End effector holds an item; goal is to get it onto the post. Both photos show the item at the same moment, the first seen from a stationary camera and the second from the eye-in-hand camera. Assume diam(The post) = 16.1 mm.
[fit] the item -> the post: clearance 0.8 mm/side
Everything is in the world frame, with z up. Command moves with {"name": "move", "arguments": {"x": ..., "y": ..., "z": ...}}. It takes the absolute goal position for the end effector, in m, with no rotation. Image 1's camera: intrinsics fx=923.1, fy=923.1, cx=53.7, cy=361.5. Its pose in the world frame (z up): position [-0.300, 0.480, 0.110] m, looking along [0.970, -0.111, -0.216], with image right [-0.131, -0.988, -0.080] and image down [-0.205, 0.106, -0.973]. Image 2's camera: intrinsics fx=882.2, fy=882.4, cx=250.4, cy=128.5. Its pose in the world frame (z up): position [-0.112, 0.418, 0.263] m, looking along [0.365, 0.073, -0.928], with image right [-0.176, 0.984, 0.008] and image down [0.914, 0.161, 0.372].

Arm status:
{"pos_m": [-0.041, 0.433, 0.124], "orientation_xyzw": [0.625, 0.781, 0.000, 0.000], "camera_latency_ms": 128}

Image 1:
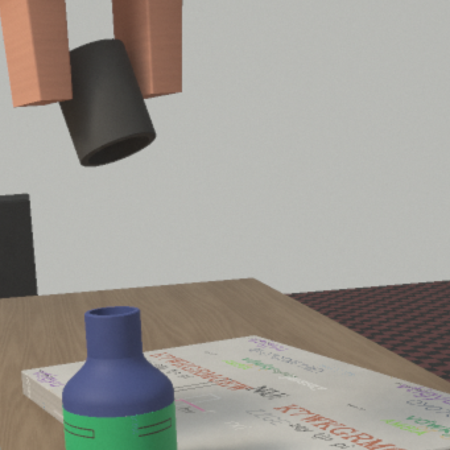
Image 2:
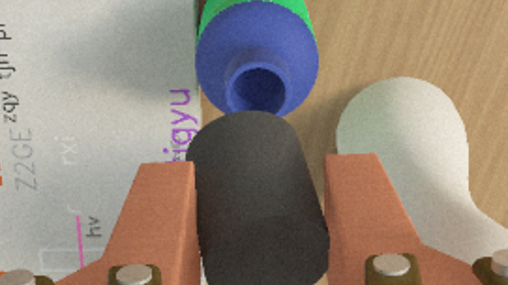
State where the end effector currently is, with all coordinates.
[-0.041, 0.433, 0.124]
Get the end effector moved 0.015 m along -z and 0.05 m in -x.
{"name": "move", "arguments": {"x": -0.091, "y": 0.433, "z": 0.109}}
